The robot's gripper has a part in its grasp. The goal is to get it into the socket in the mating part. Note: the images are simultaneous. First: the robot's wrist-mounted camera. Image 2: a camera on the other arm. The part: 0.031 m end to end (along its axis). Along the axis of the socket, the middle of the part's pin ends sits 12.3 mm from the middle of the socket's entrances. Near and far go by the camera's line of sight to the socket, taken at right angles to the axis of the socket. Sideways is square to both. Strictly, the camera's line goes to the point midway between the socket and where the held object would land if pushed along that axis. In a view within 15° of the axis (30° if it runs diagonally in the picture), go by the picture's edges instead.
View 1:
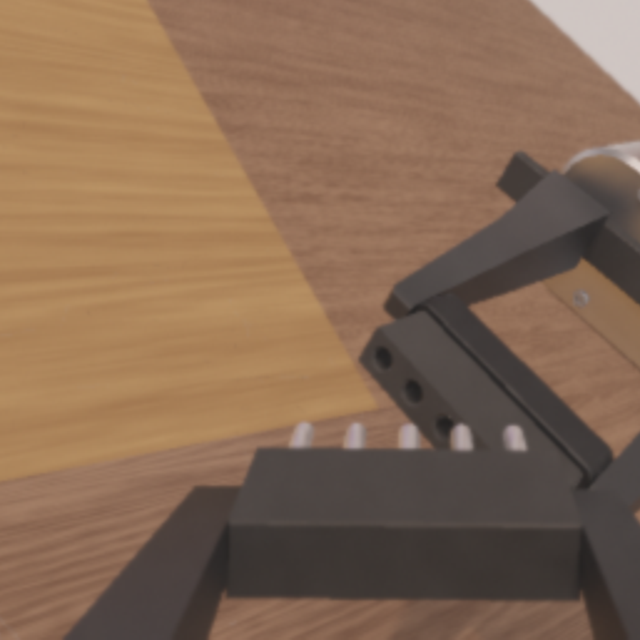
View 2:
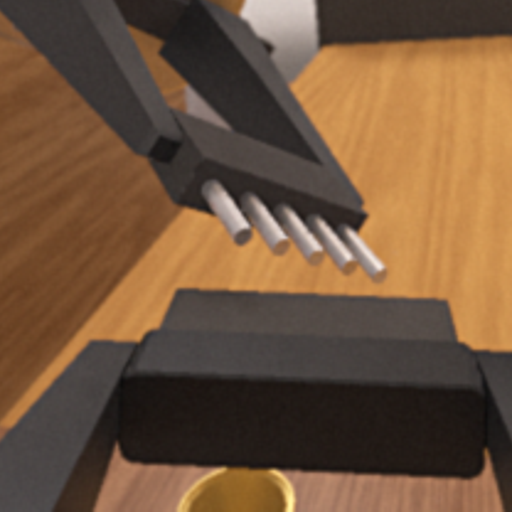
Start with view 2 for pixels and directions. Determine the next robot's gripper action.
Tilt the part's back end 33 degrees right and 16 degrees farther from the camera, pivoting on its leading end. Twist it 31 degrees clockwise, as seen from its back end. Shift the part 3.9 mm farther from the camera. Then guide it straight in.

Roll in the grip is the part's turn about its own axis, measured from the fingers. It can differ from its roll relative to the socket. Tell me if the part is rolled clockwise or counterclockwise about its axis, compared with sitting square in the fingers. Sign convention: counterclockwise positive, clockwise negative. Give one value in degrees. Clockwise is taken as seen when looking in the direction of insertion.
0

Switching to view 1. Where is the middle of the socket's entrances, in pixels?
[443, 428]

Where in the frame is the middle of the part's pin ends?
[408, 434]

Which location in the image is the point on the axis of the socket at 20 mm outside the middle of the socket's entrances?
[366, 473]

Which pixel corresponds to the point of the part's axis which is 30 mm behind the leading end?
[405, 559]

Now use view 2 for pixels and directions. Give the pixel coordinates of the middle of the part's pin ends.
[317, 258]

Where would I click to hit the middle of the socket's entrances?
[310, 320]

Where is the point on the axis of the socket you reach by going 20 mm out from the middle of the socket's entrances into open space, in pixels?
[315, 261]

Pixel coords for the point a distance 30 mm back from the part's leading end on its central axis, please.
[240, 159]

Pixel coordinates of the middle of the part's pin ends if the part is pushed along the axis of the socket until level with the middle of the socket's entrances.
[314, 294]

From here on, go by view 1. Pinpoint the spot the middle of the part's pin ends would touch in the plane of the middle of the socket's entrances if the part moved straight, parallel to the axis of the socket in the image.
[453, 409]
